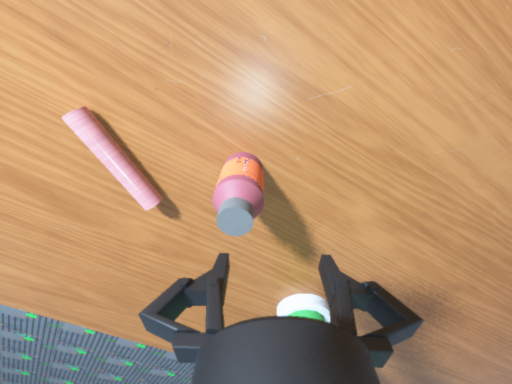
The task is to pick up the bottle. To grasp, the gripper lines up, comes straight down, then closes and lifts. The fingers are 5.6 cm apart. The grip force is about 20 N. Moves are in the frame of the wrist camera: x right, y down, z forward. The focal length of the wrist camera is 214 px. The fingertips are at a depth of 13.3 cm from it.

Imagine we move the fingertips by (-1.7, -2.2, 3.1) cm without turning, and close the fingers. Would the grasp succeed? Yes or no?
Yes

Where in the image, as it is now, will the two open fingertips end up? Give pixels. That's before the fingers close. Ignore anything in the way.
(212, 218) and (285, 220)
